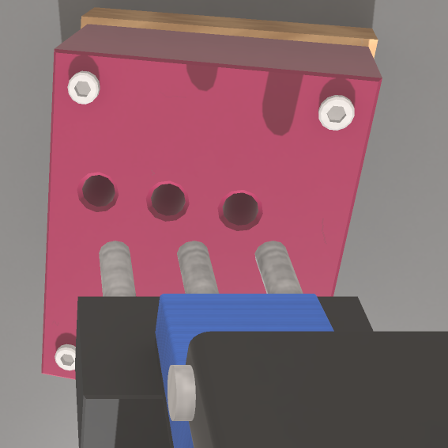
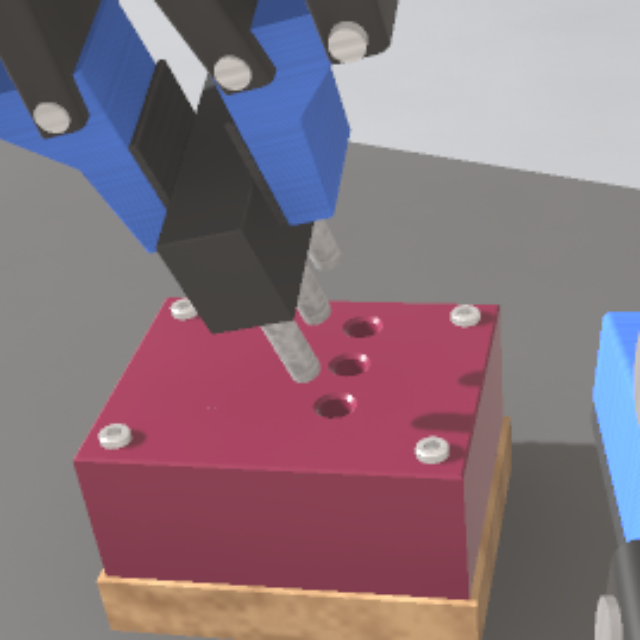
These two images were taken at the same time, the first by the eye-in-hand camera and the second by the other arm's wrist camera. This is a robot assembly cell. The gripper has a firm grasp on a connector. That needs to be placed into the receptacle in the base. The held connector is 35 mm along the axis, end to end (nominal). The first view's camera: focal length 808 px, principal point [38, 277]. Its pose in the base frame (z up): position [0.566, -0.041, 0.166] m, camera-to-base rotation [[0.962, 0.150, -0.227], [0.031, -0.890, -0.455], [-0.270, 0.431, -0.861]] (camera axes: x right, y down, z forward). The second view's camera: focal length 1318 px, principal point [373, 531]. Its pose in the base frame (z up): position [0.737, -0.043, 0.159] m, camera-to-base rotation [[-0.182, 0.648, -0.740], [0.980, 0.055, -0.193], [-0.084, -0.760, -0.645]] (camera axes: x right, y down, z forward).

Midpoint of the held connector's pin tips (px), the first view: [192, 253]
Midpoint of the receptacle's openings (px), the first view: [167, 201]
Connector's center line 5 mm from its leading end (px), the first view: [197, 273]
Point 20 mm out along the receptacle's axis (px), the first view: [149, 249]
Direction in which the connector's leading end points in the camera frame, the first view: [0.00, -0.64, 0.77]
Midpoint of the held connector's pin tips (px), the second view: [317, 314]
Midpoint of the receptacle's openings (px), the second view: [349, 364]
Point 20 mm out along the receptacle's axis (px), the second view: [337, 259]
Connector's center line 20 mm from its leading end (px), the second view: [266, 223]
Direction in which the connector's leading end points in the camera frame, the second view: [0.35, 0.55, 0.76]
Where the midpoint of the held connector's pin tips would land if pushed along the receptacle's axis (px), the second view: [326, 383]
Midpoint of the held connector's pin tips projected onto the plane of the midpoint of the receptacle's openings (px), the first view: [200, 220]
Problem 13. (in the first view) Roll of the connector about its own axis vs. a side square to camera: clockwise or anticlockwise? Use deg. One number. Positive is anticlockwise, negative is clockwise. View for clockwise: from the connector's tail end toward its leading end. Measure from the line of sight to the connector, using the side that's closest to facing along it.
-17
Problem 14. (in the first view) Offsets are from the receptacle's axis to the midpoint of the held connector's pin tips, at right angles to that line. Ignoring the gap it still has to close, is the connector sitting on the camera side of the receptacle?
No
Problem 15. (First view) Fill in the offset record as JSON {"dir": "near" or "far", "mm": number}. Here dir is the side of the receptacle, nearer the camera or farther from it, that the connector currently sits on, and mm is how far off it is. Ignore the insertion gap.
{"dir": "far", "mm": 1.6}
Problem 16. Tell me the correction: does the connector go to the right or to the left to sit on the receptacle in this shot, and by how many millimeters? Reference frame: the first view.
To the left, 6.3 millimeters
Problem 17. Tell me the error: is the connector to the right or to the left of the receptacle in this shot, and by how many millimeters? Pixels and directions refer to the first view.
To the right, 6.3 millimeters
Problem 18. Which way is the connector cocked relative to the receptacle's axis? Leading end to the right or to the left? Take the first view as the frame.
Left
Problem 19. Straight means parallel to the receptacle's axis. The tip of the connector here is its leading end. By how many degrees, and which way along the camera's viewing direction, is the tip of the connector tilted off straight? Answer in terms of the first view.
11° toward the camera
